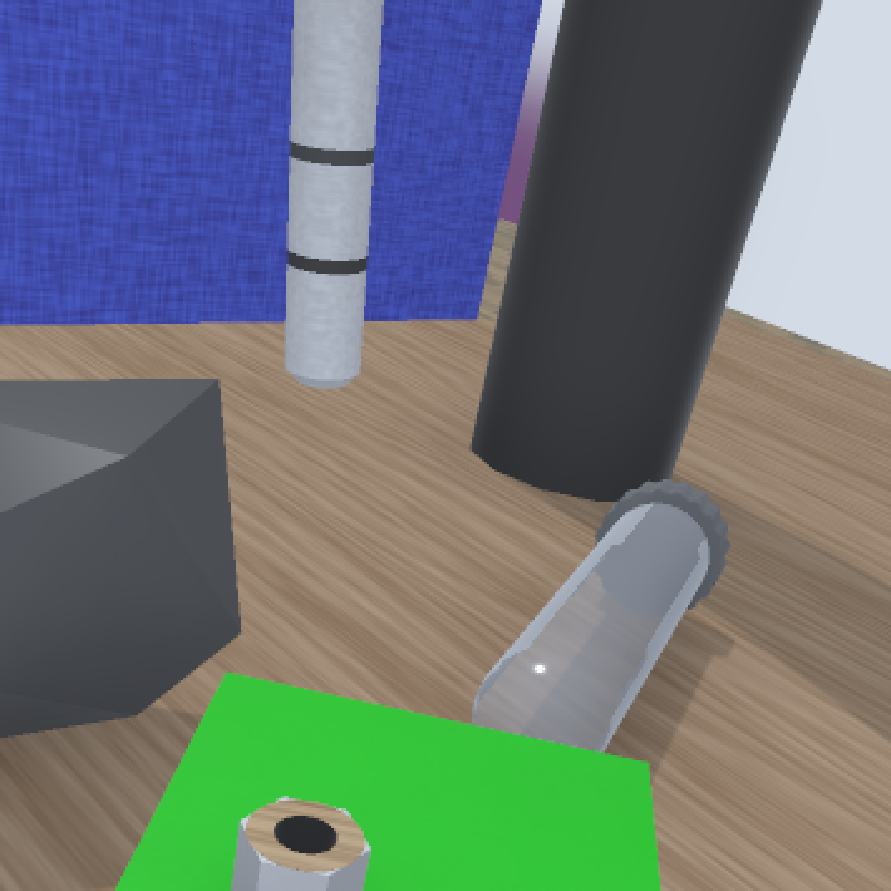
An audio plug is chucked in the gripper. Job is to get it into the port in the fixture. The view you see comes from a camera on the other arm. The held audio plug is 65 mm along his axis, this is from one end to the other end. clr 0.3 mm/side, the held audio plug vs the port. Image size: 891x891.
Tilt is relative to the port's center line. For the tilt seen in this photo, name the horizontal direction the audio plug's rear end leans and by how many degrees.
Left, 5°

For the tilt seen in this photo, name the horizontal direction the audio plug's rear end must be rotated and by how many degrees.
Right, 5°

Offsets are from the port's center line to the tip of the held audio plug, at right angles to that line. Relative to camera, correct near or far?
Far

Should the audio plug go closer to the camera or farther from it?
Farther

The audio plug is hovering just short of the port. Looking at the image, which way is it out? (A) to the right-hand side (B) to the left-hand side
B

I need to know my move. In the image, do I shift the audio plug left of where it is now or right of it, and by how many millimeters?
Right of it, 4.9 mm

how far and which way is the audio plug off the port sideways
4.9 mm left
